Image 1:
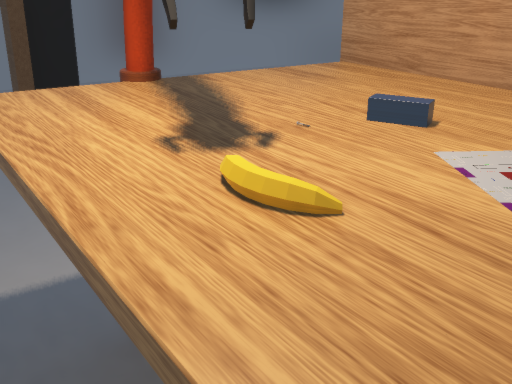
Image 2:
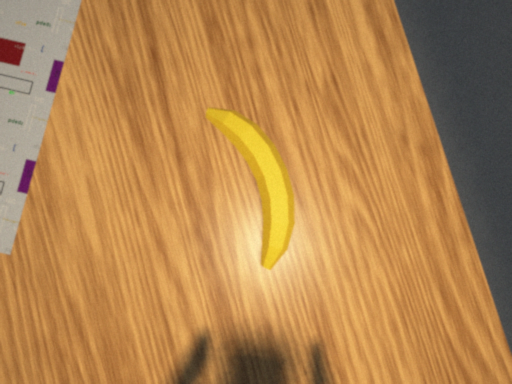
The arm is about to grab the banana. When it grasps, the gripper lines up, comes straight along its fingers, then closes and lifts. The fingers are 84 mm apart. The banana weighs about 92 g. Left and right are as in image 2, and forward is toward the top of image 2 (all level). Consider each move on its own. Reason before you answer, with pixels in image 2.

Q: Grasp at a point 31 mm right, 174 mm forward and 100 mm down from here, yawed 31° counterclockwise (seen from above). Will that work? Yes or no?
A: Open fingertips: (263, 189) and (351, 146)
Their height above the table: 54 mm
Way in: clear.
Between the pads: nothing. They close 24 mm short of it.
Answer: No

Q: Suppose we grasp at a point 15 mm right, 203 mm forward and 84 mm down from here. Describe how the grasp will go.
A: Open fingertips: (238, 124) and (342, 132)
Their height above the table: 70 mm
Way in: clear.
Between the pads: nothing. They close 62 mm to the side of it.
Answer: The fingers miss it, and close on air.
